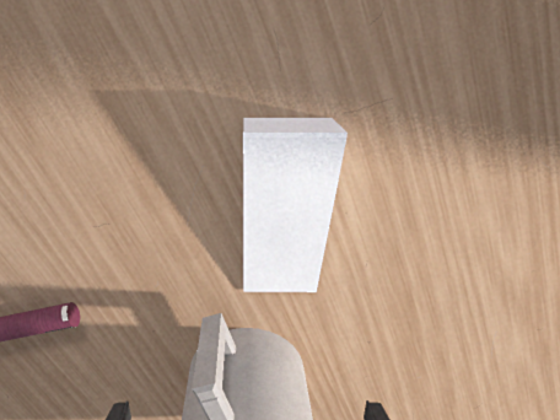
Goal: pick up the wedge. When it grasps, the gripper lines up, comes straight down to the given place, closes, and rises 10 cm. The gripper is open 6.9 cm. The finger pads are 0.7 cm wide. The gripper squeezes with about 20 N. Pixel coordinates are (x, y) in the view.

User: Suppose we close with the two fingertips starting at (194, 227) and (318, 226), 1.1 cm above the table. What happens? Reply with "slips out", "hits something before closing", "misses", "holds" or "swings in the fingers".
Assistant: hits something before closing
